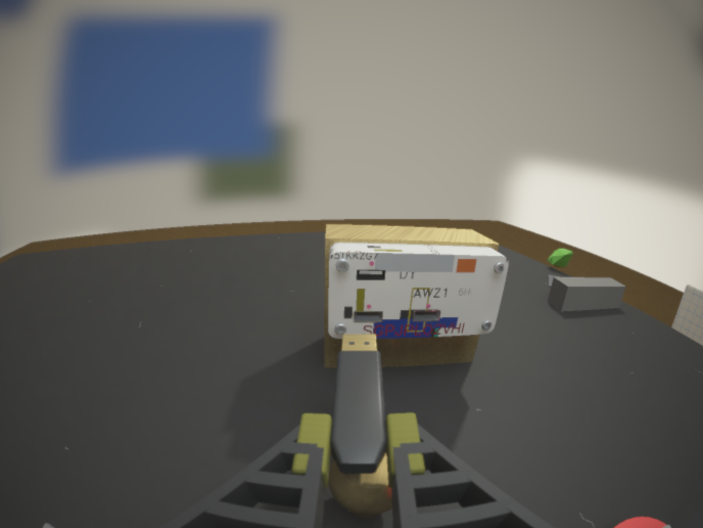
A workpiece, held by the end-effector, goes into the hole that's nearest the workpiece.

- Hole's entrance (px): [368, 316]
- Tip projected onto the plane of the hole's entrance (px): [354, 310]
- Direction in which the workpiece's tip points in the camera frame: [0.04, -0.39, 0.92]
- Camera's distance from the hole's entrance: 13.6 cm
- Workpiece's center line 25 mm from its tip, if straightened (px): [366, 382]

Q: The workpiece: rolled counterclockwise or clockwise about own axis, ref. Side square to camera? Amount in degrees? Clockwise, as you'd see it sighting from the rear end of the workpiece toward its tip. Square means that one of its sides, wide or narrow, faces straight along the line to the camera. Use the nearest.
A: 0.2° counterclockwise

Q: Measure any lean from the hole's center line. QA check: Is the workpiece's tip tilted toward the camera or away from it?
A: The tip is tilted 3.0° toward the camera.

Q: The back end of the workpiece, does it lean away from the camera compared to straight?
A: Yes
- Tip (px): [359, 338]

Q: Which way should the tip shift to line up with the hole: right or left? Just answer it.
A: Right

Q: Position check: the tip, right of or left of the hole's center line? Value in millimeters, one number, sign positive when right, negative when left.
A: -5.2

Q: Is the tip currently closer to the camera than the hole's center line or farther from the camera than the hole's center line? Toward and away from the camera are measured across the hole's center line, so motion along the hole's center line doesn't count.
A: Closer

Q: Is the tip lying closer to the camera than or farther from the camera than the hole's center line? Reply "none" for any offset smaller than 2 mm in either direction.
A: Closer
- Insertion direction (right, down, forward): [-0.04, -0.32, 0.95]

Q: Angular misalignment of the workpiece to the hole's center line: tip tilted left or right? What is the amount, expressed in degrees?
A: 5.3° right

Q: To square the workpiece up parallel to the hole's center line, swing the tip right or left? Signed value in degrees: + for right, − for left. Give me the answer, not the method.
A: -5.3
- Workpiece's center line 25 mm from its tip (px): [359, 386]
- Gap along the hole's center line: 23.0 mm
